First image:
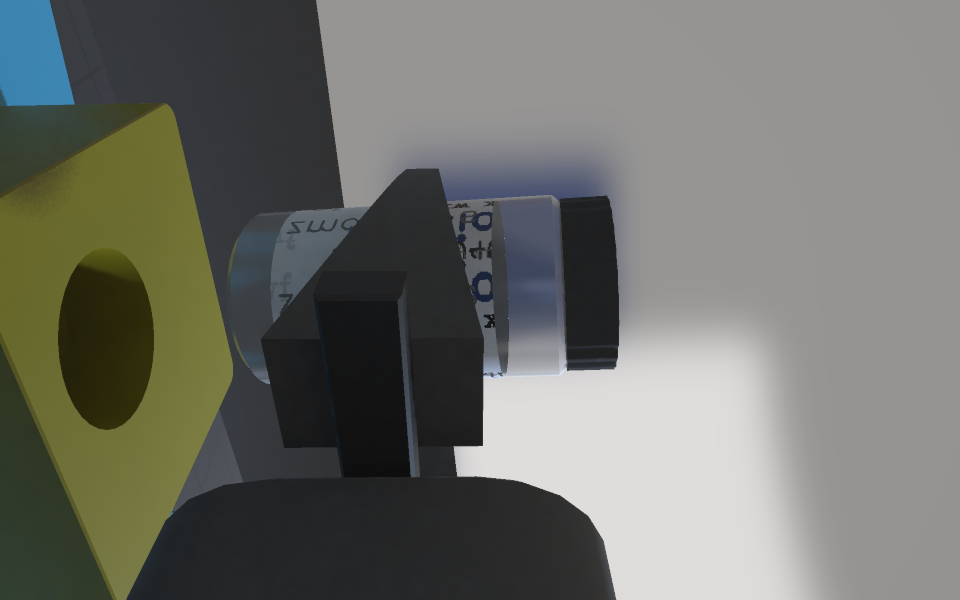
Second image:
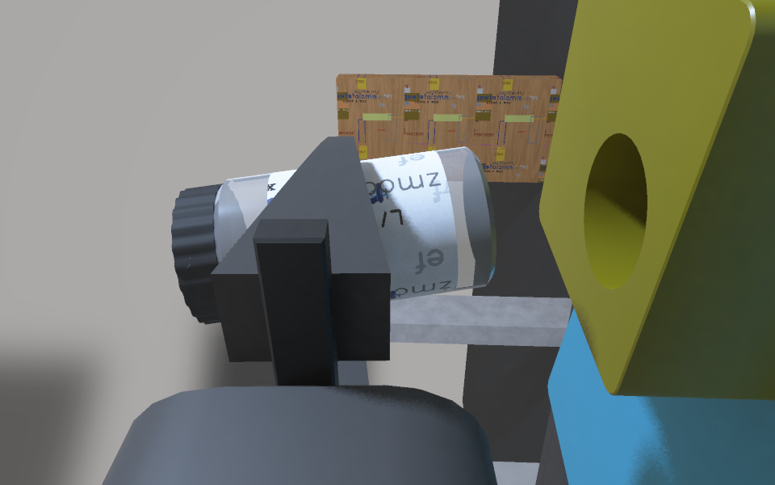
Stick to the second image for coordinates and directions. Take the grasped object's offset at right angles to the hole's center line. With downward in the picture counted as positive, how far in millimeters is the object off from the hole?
+2.3 mm
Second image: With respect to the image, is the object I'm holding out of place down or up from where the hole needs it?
down
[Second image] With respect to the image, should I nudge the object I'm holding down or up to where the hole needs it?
up
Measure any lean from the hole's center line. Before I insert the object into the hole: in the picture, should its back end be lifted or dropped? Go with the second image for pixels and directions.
Lifted
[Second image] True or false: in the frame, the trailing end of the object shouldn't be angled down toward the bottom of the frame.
True
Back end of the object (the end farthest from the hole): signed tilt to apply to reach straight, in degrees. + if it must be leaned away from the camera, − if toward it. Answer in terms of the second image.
5°
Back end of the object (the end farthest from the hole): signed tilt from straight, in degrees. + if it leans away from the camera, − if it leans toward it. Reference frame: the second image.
-5°
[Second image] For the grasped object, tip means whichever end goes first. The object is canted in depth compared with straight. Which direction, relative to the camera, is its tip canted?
Away from the camera
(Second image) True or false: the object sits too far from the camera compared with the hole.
True
